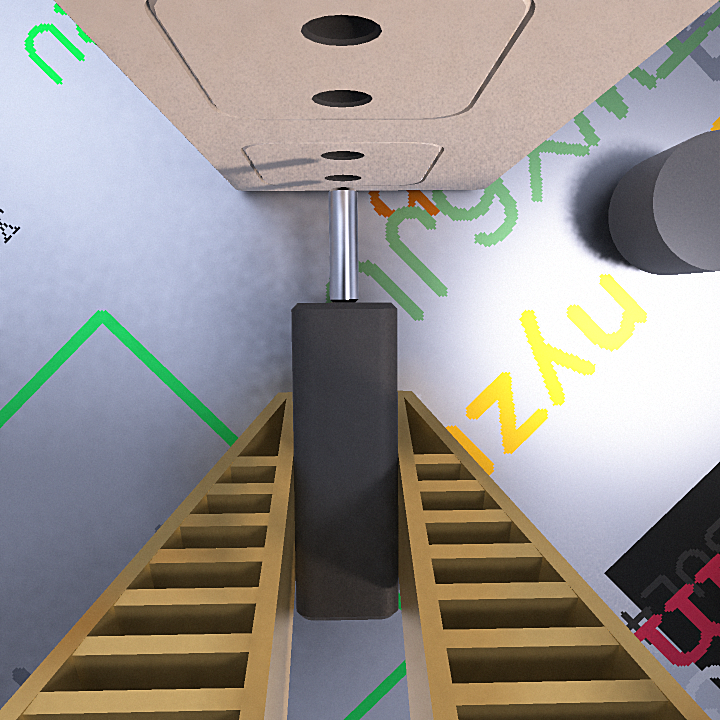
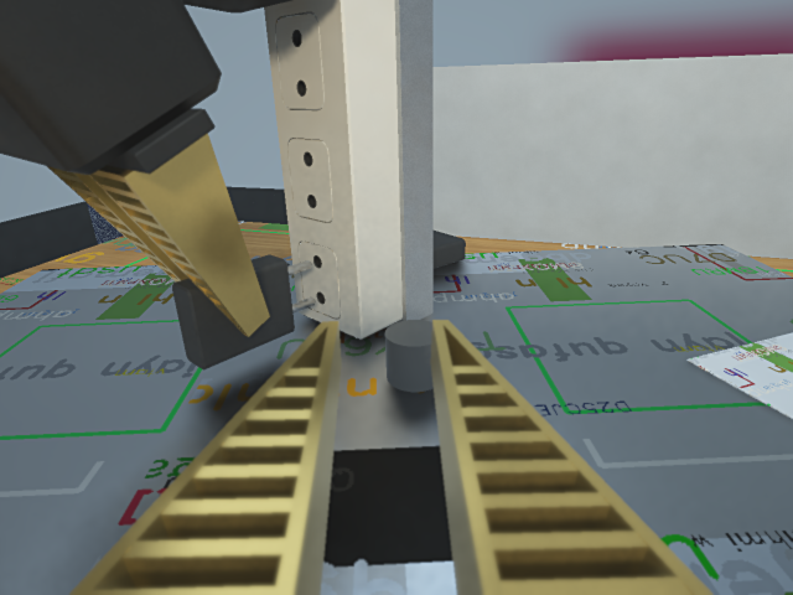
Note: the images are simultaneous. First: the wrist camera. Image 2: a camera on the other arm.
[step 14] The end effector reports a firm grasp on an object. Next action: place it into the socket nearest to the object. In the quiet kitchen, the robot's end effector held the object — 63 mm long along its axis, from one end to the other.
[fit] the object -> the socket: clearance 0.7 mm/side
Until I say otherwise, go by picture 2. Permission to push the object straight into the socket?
Yes. It's lined up and straight, so push it straight in.

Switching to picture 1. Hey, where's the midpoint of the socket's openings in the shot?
(342, 167)

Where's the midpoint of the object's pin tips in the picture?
(343, 198)

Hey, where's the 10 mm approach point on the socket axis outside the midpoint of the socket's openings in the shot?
(343, 229)

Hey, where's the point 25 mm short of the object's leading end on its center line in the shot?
(344, 350)

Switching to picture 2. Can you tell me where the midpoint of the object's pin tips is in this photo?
(311, 282)

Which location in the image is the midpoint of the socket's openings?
(319, 280)

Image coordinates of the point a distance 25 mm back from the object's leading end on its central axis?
(267, 298)

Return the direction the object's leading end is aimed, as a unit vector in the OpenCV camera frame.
[0.68, -0.30, 0.67]

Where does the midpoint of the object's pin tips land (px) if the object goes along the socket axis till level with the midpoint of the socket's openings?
(319, 279)

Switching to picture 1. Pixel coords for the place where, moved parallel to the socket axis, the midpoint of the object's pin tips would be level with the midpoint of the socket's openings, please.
(342, 167)
